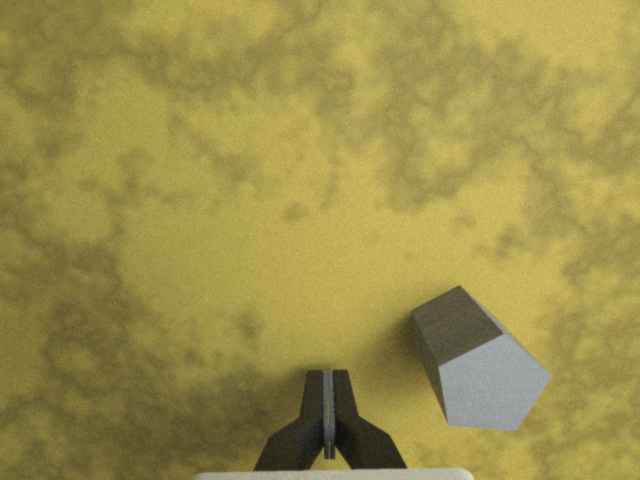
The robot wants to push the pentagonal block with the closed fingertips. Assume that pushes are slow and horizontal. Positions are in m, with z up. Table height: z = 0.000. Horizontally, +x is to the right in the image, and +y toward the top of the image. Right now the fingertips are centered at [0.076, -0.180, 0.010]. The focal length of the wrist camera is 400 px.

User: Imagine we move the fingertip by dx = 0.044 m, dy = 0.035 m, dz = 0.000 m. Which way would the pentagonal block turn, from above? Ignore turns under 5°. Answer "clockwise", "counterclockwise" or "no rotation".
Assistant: clockwise

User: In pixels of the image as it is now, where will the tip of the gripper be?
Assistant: [449, 303]

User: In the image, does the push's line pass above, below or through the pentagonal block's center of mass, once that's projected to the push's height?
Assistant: Above it

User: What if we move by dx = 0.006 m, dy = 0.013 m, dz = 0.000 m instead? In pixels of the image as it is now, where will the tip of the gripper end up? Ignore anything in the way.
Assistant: [343, 355]

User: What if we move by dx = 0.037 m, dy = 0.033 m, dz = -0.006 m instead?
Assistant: [423, 300]

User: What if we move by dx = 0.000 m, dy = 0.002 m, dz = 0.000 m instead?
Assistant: [328, 380]

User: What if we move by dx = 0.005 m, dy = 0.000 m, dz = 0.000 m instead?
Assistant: [341, 385]
